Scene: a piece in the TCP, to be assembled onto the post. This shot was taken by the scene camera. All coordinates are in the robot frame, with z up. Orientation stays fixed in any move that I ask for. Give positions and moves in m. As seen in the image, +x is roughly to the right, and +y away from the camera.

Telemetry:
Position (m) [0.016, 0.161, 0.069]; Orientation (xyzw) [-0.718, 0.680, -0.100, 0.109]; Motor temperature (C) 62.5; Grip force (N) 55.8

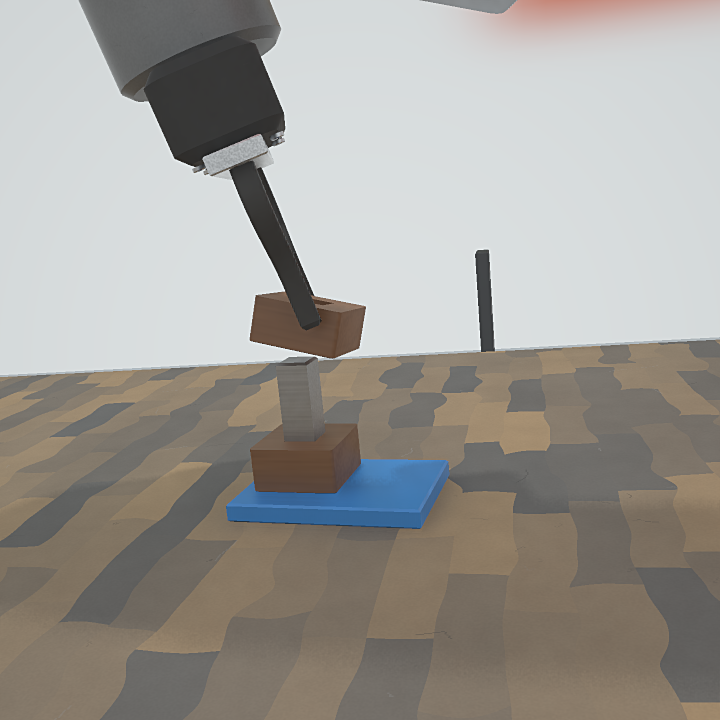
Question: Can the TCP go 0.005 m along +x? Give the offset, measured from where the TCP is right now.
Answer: [0.005, 0.000, 0.000]
